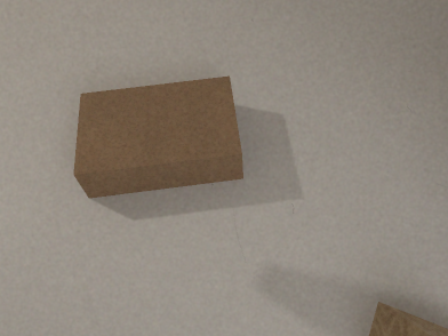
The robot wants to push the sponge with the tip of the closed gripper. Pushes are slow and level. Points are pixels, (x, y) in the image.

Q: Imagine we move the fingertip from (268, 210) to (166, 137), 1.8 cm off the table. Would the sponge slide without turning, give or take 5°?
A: No.
